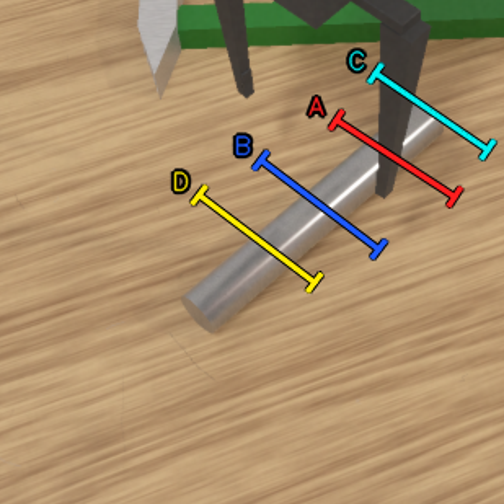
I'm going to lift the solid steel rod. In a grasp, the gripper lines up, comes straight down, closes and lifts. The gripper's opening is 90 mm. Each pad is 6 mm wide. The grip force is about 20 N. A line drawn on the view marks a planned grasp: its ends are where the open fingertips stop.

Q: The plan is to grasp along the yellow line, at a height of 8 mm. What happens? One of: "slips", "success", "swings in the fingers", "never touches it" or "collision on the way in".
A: swings in the fingers
